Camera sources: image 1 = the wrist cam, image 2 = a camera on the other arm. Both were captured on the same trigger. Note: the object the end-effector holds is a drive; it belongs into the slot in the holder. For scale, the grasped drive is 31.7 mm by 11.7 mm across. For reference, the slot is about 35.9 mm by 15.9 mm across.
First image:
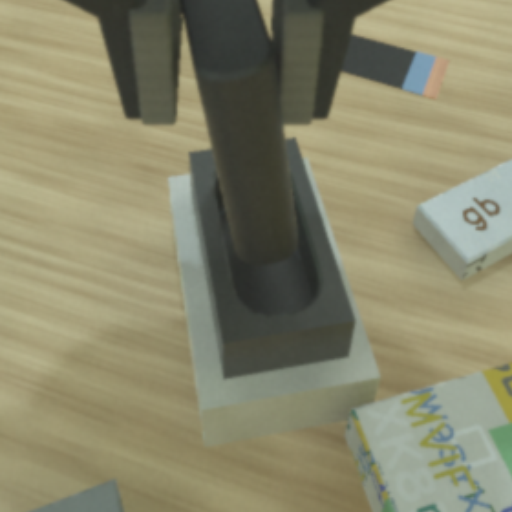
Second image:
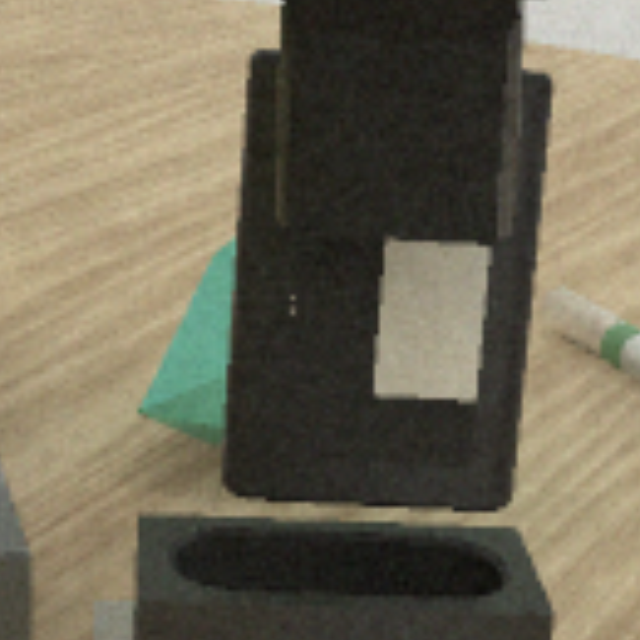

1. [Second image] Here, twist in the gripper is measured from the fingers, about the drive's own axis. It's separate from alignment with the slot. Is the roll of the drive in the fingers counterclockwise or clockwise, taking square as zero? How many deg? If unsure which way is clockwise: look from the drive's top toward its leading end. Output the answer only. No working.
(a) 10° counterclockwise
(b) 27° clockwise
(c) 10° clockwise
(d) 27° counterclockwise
a
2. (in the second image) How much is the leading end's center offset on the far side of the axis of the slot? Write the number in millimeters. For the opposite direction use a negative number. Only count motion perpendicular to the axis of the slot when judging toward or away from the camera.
1.7
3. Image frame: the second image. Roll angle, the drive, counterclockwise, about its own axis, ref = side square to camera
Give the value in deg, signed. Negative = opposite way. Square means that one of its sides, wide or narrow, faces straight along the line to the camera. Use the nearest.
7
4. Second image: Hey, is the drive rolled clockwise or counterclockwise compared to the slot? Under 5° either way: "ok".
ok
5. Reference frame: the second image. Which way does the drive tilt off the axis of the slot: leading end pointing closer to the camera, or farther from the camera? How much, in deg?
7° closer
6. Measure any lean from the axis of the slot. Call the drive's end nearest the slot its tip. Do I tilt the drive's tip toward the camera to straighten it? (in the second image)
No.
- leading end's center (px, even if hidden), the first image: [254, 194]
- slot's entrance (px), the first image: [263, 227]
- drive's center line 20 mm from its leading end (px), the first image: [241, 124]
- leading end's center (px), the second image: [366, 494]
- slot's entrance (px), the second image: [339, 561]
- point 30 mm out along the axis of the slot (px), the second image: [362, 299]
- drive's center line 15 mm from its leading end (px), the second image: [377, 359]
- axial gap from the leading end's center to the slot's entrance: 7.5 mm
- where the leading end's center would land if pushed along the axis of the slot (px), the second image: [360, 557]
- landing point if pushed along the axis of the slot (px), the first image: [254, 218]
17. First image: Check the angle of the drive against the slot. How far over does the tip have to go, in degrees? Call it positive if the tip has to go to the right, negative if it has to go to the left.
-7°
